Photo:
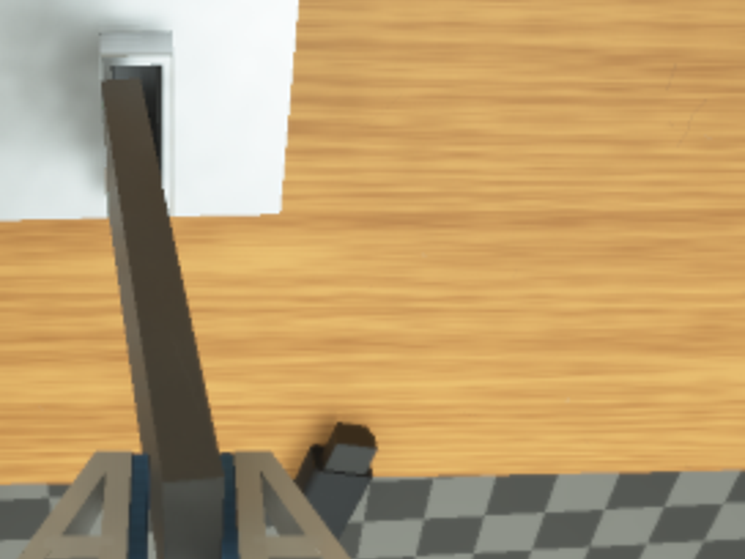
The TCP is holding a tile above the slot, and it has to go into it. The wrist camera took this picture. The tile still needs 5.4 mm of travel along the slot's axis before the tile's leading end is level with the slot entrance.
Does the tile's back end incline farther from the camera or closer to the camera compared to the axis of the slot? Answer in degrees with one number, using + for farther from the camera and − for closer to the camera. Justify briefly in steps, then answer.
If it were straight, the tile would be seen about 32° from end-on
It's seen about 31° from end-on
Its back end leans 32 - 31 = 1° closer to the camera, so its leading end points farther from the camera
Answer: -1
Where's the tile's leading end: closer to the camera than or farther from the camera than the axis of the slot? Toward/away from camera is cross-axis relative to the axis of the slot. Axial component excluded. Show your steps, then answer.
Leading end at [123, 151], slot at [138, 141]
Gap along the axis ≈ 5.4 mm
Pushed straight in, it lands at [123, 135]
Its miss has a component of 6.4 px closer to the camera
Scale that way ≈ 4.71 px/mm
Offset = 6.4 / 4.71 = 1.4 mm
Answer: closer
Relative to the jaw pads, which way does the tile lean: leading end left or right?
left
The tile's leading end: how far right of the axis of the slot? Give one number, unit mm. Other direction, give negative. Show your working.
Leading end at [123, 151], slot at [138, 141]
Gap along the axis ≈ 5.4 mm
Pushed straight in, it lands at [123, 135]
Its miss has a component of 15.1 px left
Scale that way ≈ 5.36 px/mm
Offset = 15.1 / 5.36 = 2.8 mm
Answer: -2.8
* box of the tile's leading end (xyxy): [100, 77, 144, 218]
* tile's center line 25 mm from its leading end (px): [137, 229]
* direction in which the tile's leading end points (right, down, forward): [-0.13, -0.68, 0.73]
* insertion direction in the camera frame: [-0.06, -0.69, 0.72]
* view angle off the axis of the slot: 31°
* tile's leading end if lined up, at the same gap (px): [139, 157]
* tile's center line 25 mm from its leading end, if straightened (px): [126, 231]
